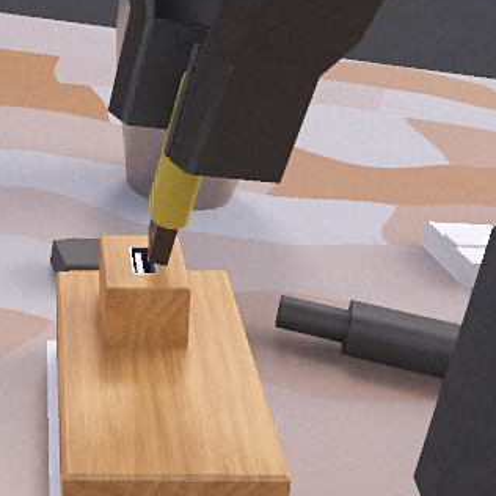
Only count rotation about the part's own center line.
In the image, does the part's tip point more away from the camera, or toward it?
Away
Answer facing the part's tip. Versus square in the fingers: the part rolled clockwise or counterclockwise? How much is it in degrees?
Counterclockwise, 25 degrees
